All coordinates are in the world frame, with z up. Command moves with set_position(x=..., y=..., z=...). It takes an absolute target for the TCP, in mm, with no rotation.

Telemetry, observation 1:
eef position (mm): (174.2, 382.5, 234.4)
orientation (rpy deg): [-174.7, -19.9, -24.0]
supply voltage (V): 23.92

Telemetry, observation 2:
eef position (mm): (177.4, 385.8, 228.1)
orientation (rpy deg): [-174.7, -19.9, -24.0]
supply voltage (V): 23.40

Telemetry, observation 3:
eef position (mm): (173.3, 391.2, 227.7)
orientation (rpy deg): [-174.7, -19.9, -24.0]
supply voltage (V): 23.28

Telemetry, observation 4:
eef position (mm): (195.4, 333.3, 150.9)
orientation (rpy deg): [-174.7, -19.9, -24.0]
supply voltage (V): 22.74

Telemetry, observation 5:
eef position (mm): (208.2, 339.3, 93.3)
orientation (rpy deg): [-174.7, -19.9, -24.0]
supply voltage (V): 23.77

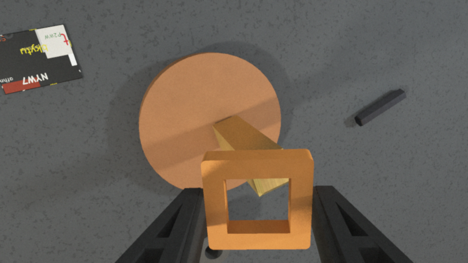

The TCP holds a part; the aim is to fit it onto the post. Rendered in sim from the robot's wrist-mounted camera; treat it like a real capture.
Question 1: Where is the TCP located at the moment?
(208.2, 339.3, 93.3)

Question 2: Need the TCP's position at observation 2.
(177.4, 385.8, 228.1)

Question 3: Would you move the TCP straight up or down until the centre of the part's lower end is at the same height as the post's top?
set_position(x=208.2, y=339.3, z=76.2)

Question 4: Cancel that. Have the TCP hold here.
set_position(x=208.2, y=339.3, z=93.3)

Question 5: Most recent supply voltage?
23.77 V
